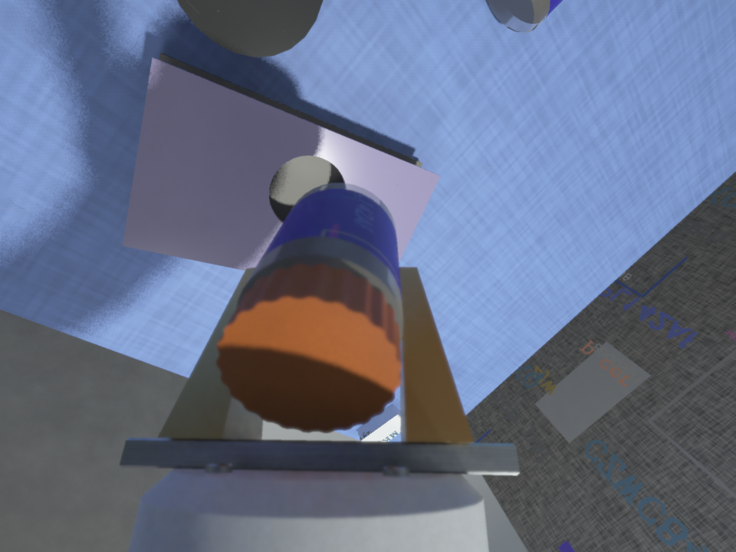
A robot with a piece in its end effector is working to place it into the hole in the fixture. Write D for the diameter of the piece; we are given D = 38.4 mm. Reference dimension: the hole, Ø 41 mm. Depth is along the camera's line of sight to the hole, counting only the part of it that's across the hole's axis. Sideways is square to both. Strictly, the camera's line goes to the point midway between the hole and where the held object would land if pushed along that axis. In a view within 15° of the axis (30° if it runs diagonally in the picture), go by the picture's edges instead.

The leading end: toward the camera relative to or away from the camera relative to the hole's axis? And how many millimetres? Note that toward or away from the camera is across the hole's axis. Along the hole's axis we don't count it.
Toward, 8 mm

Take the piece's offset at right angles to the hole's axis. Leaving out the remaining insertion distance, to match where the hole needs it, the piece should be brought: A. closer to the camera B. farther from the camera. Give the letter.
B

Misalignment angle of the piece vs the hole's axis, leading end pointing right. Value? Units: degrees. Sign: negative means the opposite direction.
18

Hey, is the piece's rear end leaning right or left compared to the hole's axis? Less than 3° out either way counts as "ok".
Left

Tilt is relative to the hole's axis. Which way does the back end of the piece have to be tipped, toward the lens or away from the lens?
Away from the lens

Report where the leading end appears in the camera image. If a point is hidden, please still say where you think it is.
[341, 234]

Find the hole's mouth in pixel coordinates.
[308, 195]

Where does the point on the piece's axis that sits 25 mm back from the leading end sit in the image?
[333, 269]

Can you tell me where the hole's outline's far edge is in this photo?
[327, 226]

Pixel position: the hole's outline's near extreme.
[288, 161]

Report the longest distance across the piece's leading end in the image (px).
98 px

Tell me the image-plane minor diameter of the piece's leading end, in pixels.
88 px

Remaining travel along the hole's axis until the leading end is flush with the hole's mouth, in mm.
72 mm

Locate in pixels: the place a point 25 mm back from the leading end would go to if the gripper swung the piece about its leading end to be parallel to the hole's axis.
[362, 268]

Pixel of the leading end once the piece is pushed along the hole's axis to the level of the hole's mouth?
[306, 178]
